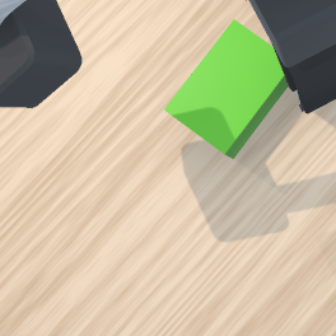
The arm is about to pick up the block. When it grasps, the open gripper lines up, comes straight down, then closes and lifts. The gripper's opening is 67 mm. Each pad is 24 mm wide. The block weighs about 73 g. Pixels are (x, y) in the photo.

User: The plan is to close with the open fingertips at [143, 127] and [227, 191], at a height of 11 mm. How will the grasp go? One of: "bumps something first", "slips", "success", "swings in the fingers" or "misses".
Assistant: misses
